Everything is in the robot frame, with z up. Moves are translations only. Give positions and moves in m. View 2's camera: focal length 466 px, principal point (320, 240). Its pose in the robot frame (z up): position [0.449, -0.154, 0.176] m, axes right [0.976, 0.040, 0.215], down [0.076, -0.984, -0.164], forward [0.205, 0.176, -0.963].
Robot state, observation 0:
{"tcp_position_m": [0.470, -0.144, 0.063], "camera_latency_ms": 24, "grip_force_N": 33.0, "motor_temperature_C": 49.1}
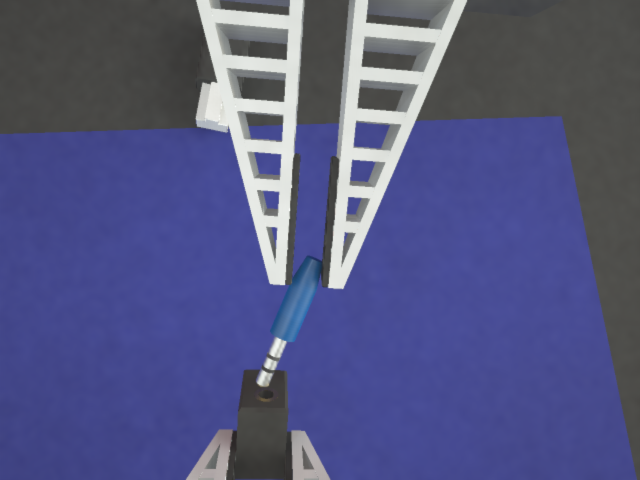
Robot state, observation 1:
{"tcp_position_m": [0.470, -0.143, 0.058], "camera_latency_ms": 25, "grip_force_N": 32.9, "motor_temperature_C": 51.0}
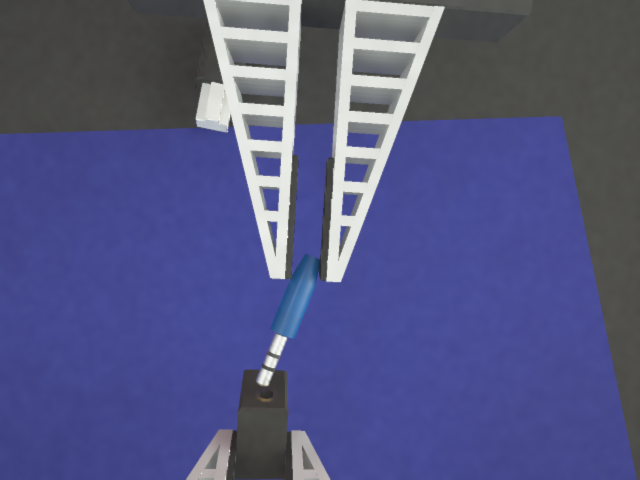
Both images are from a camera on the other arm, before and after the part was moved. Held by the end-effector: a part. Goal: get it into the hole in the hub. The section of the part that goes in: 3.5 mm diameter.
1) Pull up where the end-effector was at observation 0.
[0.470, -0.144, 0.063]

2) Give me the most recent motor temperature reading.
51.0 C
